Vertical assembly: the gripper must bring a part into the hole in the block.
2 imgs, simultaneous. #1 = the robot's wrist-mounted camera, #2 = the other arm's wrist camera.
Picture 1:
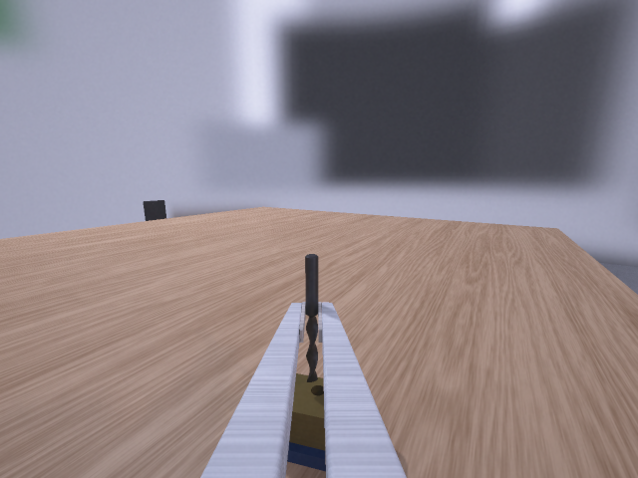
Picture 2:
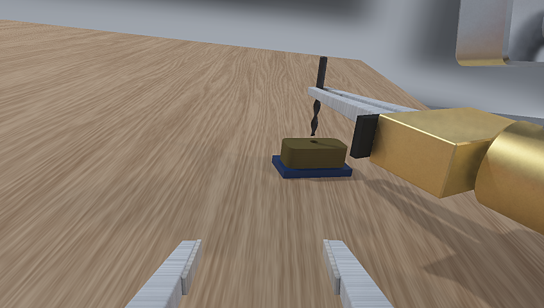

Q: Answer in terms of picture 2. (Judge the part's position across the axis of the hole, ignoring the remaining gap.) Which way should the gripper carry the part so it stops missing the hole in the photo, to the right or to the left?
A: It should carry it to the right.
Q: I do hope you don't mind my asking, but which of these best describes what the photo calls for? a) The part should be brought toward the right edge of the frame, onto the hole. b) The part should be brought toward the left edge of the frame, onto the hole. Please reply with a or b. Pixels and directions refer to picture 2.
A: a
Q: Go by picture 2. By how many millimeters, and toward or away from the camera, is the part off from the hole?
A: 2 mm toward the camera.
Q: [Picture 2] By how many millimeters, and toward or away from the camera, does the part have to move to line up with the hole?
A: 2 mm away from the camera.
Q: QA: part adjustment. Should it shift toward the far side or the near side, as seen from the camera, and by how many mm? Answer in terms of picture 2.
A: Far side, 2 mm
